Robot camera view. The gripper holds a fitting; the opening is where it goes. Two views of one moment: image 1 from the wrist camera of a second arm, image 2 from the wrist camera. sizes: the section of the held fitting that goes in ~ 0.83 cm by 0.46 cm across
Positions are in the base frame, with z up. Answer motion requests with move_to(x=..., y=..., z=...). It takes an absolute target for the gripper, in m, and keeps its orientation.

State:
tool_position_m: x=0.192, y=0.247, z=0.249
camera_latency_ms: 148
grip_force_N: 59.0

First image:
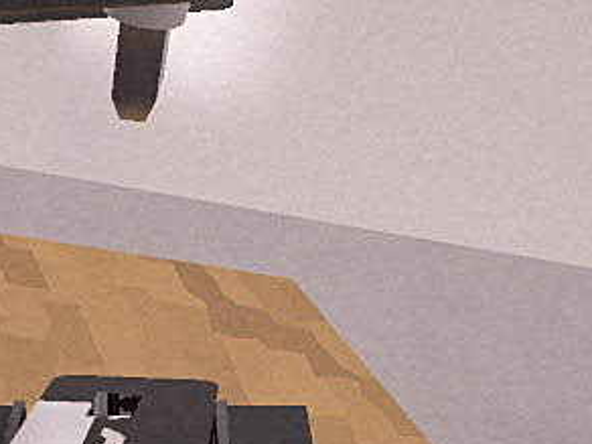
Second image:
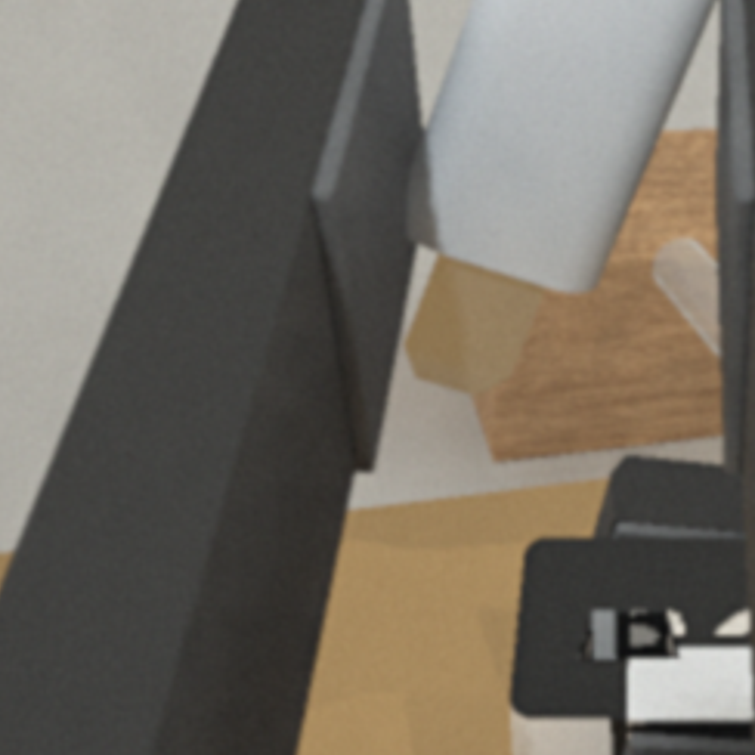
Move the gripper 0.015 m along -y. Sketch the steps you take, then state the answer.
Now at x=0.192, y=0.247, z=0.249
Move by x=0.000, y=-0.015, z=0.000
x: 0.192 + 0.000 = 0.192
y: 0.247 - 0.015 = 0.232
z: 0.249 + 0.000 = 0.249
Answer: move_to(x=0.192, y=0.232, z=0.249)
